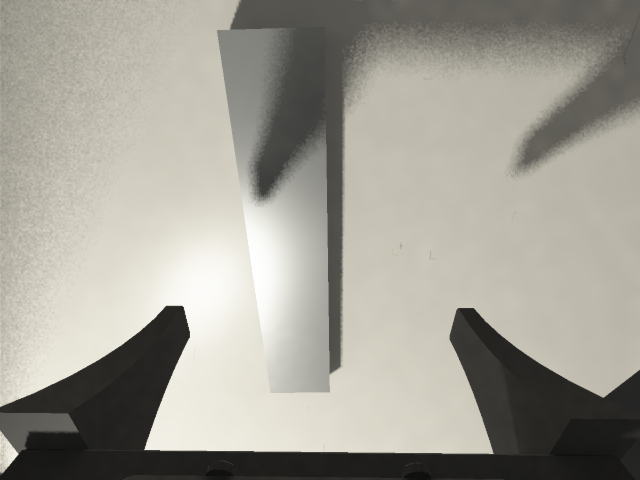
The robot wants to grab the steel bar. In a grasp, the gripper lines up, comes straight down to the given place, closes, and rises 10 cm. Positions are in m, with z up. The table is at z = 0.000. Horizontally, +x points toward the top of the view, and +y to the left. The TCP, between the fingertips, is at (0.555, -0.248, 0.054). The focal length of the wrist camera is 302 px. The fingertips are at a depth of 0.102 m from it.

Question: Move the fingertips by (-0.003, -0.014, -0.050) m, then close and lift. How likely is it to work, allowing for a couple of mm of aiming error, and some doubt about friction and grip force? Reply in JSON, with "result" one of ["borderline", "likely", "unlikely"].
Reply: {"result": "borderline"}

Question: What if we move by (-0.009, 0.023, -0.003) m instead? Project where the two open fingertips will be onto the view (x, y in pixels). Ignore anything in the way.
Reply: (132, 332) and (380, 335)

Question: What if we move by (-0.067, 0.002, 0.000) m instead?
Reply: (213, 437) and (419, 440)

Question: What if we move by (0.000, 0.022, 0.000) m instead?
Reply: (123, 320) and (388, 322)
